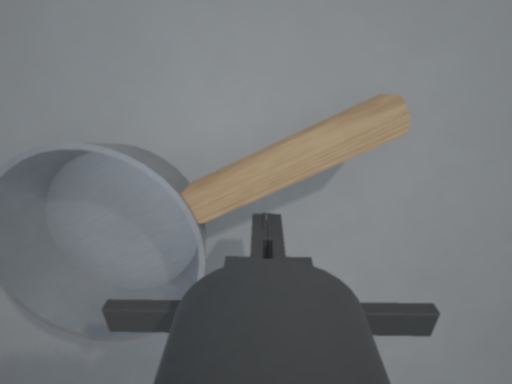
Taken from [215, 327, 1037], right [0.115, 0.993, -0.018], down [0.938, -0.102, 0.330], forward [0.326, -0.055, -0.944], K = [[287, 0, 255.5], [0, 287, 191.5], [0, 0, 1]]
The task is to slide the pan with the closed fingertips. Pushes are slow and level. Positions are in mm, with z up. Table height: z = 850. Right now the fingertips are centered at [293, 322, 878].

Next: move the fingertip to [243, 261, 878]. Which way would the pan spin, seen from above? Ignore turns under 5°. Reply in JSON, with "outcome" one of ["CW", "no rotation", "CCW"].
{"outcome": "CCW"}

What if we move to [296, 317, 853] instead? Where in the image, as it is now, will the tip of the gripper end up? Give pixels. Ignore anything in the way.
[259, 214]

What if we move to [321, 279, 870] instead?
[207, 263]

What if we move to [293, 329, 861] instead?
[277, 214]
